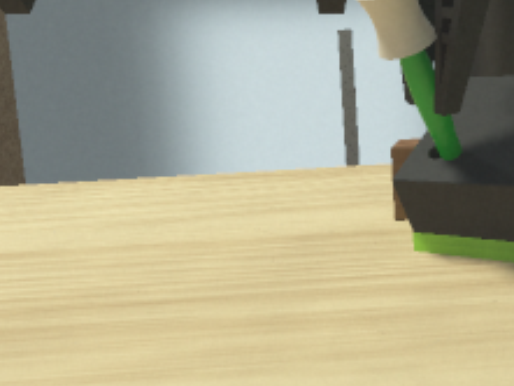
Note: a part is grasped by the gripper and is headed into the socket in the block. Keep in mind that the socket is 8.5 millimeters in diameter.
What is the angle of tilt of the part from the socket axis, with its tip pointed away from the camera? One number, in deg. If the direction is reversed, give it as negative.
-2

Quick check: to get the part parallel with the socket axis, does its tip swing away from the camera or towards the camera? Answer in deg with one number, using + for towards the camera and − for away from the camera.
-2

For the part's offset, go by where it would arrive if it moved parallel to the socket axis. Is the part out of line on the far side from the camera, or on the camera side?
On the camera side, 5 mm.

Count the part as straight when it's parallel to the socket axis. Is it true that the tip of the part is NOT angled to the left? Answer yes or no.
yes

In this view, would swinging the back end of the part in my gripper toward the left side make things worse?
Yes

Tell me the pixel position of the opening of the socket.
(439, 150)

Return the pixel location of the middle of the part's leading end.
(451, 154)

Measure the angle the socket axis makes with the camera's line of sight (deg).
57 deg

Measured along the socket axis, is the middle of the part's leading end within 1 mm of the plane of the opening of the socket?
Yes

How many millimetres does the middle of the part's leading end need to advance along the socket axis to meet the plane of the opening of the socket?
0 mm

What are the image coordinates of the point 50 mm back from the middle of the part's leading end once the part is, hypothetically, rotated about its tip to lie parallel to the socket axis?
(407, 31)

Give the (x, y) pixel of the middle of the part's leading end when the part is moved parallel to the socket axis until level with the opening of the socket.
(452, 154)
